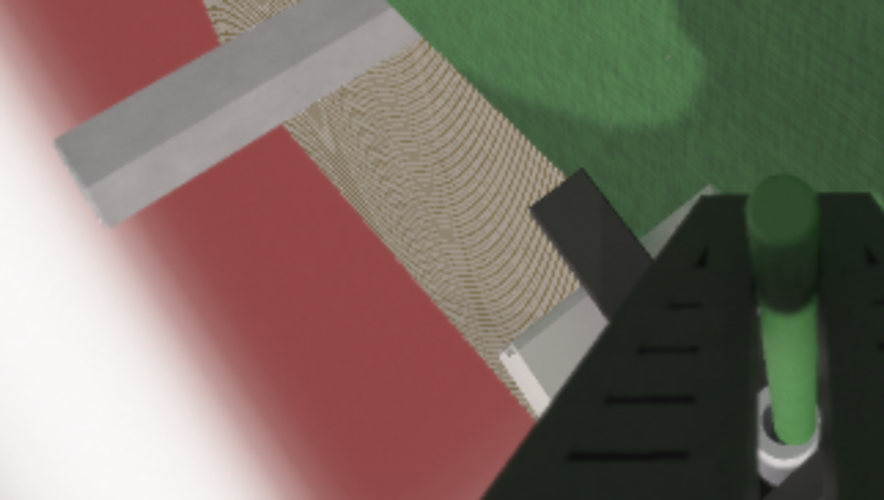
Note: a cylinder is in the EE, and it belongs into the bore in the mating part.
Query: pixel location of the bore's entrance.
(784, 420)

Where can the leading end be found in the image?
(795, 422)

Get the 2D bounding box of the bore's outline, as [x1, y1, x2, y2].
[761, 396, 806, 444]

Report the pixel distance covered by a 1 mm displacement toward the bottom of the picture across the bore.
9.4

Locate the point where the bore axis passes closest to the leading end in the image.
(784, 413)

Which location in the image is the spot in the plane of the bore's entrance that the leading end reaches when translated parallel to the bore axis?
(795, 429)

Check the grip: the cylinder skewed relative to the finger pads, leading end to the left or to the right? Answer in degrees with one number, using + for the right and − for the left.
1

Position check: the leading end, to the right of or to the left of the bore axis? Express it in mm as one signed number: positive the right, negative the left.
1.2

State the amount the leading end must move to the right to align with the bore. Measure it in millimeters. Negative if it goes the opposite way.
-1.2

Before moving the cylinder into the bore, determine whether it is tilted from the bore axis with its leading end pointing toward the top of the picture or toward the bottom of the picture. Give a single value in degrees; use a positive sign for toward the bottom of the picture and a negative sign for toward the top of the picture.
0

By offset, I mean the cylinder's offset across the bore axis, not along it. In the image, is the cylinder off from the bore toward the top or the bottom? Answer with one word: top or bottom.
bottom

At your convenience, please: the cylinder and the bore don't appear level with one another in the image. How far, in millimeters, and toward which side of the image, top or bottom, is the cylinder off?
Toward the bottom, 1.0 mm
